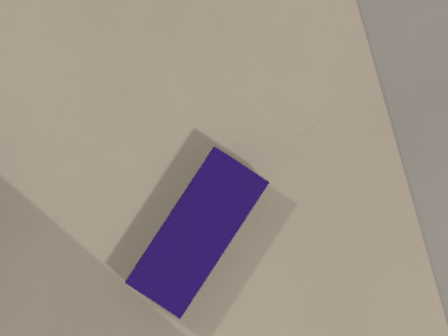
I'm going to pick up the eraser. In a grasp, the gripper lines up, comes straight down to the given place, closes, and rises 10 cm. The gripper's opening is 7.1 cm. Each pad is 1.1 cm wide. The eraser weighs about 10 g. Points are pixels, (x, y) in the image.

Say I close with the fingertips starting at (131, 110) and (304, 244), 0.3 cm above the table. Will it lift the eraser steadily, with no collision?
Yes.
